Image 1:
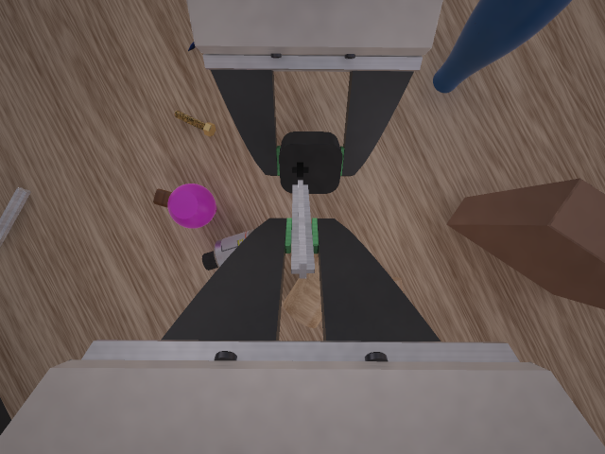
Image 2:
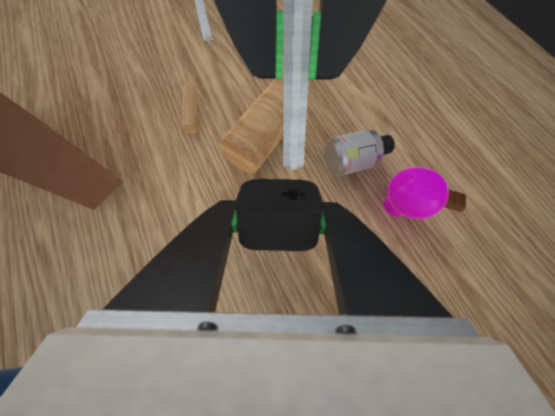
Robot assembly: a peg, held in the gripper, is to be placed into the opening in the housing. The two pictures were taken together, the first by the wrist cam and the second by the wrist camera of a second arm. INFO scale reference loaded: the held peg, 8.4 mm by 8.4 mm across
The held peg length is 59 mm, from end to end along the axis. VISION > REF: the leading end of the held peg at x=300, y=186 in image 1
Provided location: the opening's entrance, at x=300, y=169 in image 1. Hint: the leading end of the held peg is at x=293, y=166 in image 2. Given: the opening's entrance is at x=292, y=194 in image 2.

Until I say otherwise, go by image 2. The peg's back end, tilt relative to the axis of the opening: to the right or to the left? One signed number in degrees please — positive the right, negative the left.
-1.4
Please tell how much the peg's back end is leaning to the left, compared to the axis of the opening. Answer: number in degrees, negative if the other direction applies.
1.4
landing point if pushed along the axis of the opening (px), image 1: x=300, y=177
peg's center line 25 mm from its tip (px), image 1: x=301, y=214
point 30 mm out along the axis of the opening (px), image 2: x=297, y=118
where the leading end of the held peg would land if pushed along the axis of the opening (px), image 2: x=292, y=189
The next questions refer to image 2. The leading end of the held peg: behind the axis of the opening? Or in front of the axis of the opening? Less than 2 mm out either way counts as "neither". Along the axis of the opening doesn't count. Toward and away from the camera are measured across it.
behind
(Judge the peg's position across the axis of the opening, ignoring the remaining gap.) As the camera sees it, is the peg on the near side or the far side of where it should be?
the far side
